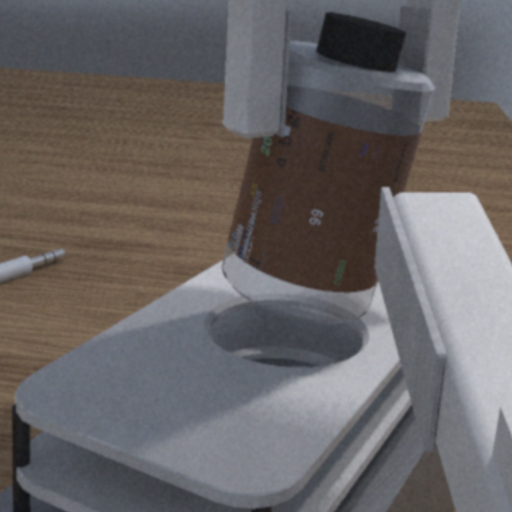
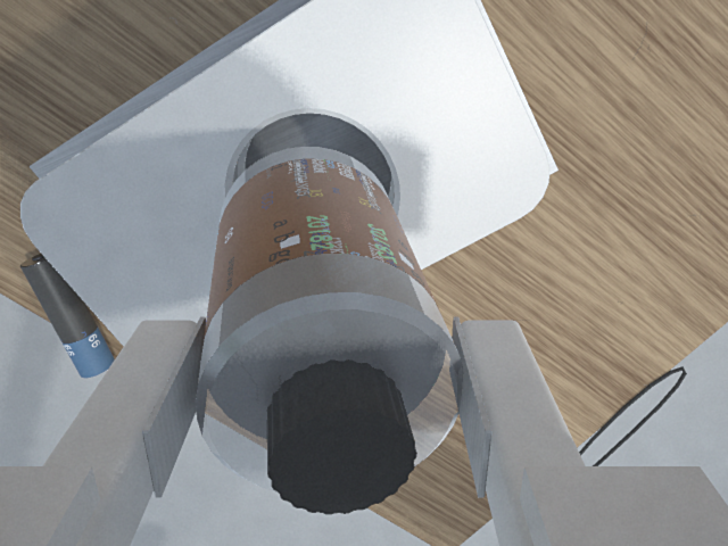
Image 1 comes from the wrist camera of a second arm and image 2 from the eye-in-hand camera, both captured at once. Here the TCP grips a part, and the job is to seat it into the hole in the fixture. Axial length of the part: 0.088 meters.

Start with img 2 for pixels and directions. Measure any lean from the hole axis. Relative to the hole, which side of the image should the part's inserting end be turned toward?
Right

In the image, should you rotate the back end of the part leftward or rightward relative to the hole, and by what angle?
Leftward, 10°

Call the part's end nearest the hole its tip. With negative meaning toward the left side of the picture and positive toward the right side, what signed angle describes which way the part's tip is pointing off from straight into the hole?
-10°

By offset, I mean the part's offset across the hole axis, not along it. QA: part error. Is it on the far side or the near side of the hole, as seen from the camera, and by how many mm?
Far side, 3.8 mm

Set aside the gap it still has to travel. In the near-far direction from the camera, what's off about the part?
It's too far from the camera.

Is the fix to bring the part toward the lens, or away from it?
Toward the lens, 3.8 mm.

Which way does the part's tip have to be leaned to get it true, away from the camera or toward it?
Away

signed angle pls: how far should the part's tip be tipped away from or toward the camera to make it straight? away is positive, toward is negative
+4°
